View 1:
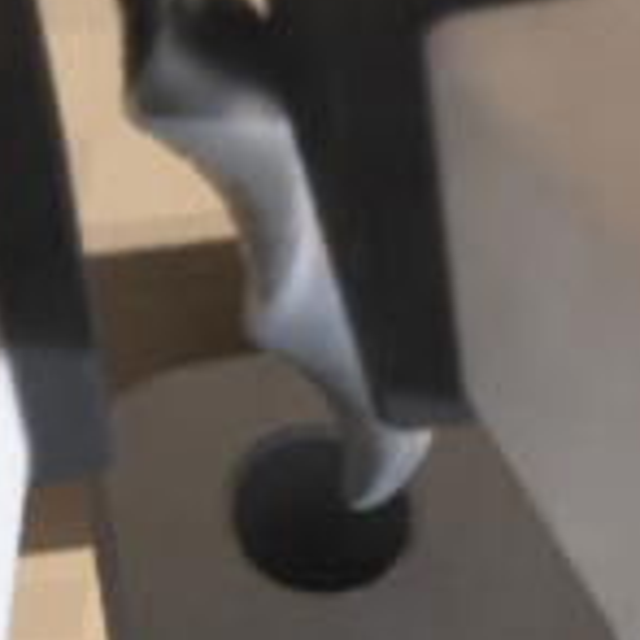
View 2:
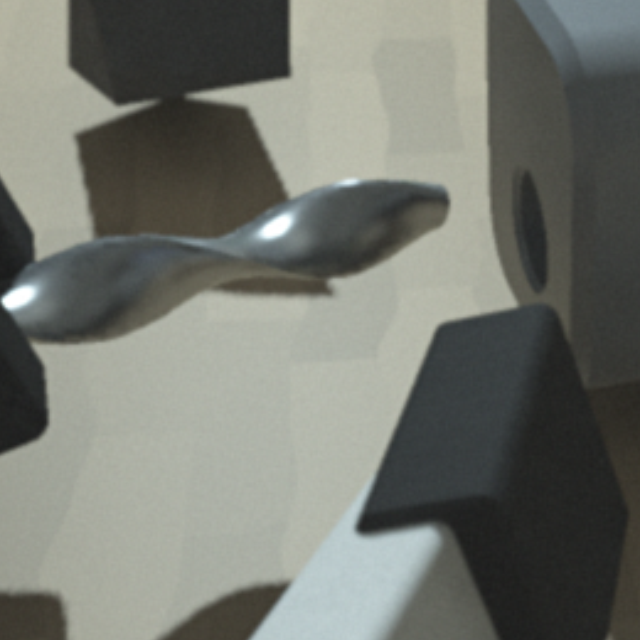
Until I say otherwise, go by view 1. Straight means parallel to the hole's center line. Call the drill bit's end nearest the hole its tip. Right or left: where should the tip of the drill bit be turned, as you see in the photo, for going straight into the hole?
left
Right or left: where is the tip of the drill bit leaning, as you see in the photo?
right
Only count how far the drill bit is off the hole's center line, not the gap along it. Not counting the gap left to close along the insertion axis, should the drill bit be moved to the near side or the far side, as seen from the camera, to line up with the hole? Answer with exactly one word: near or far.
far
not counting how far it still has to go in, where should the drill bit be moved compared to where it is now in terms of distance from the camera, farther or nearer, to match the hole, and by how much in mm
farther, 0.7 mm
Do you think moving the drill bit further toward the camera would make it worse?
Yes
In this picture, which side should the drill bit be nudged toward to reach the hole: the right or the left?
It should be nudged toward the left.
